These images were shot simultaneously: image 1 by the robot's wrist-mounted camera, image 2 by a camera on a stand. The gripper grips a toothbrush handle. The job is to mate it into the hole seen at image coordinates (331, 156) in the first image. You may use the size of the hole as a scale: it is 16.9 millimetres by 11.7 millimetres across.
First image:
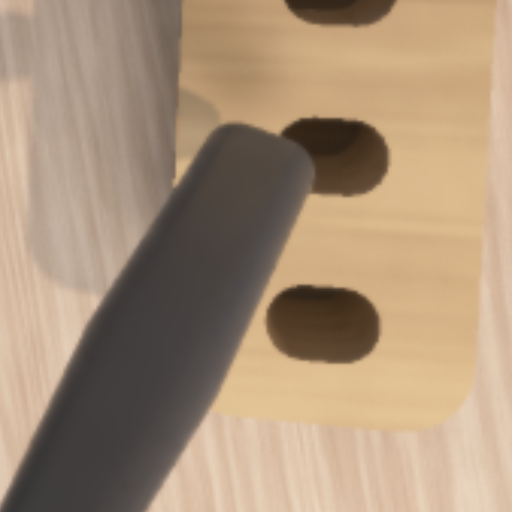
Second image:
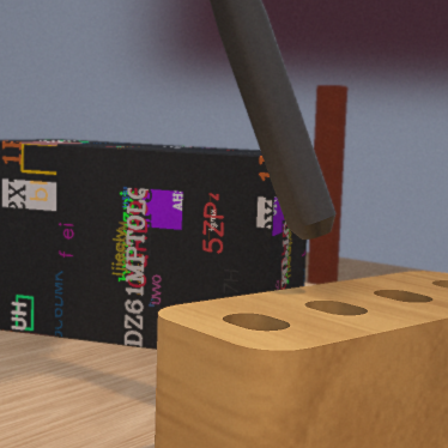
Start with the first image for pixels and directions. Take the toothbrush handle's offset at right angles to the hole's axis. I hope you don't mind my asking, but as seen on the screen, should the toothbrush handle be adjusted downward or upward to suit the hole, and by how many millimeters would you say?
Downward, 3.2 mm
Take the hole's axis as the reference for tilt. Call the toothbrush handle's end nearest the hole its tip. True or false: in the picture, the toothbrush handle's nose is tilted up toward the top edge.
True
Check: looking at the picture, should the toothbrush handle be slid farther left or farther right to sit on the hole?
Farther right
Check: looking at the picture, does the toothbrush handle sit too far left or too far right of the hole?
Too far left
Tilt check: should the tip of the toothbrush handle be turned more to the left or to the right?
left
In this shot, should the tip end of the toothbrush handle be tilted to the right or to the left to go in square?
It should be tilted to the left.
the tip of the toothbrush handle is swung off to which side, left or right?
right
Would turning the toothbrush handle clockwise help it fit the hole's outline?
No.
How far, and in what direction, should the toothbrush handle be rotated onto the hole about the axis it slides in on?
13 degrees counterclockwise
